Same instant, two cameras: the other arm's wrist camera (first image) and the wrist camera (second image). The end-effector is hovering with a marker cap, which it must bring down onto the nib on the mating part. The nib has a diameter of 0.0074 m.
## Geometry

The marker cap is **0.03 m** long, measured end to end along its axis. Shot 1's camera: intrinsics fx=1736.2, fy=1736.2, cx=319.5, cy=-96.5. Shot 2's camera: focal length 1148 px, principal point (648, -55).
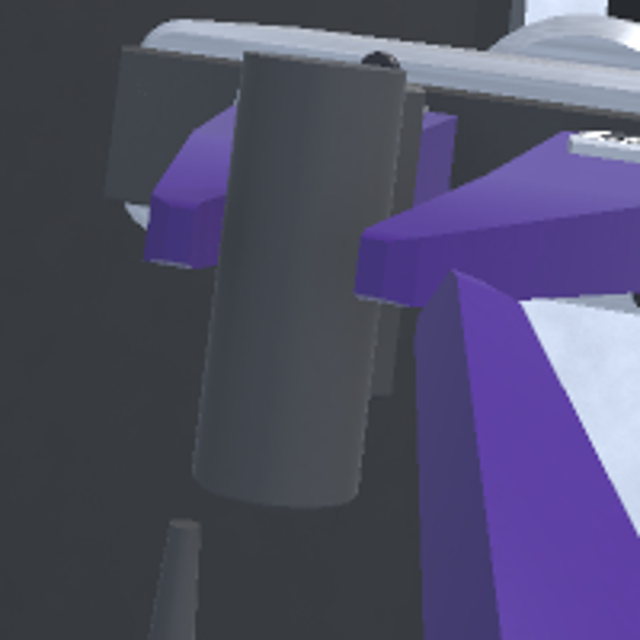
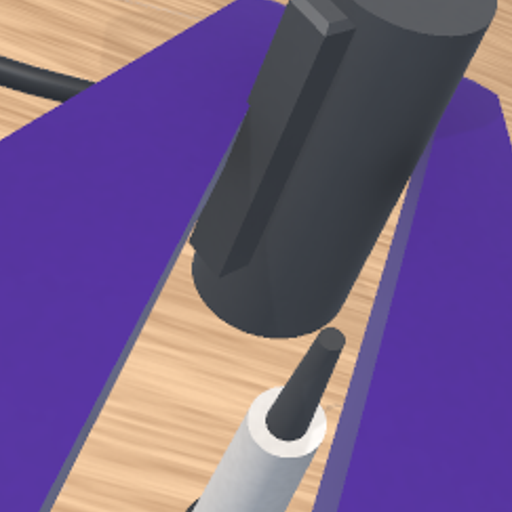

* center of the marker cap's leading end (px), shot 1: (274, 484)
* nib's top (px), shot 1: (185, 524)
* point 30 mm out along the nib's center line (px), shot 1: (234, 109)
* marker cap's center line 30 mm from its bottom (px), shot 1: (325, 64)
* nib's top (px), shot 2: (332, 338)
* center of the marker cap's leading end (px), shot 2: (271, 275)
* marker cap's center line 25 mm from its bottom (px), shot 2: (384, 34)
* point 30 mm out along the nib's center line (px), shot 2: (479, 64)
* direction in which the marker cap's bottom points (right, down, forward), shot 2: [-0.45, 0.78, 0.44]
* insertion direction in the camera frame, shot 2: [-0.46, 0.78, 0.44]
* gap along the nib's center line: 4 mm
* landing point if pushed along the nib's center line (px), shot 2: (254, 309)
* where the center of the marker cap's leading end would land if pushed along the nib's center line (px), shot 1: (267, 543)

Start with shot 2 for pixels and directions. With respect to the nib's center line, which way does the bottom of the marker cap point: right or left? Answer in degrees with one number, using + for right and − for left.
0

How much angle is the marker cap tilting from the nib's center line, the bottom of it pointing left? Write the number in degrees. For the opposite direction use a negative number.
0

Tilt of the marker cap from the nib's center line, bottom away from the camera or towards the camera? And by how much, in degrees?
0°

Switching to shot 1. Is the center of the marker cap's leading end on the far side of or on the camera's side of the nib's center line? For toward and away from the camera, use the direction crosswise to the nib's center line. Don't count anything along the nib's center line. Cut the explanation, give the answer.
camera's side

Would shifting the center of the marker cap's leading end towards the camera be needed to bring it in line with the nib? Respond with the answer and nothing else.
no
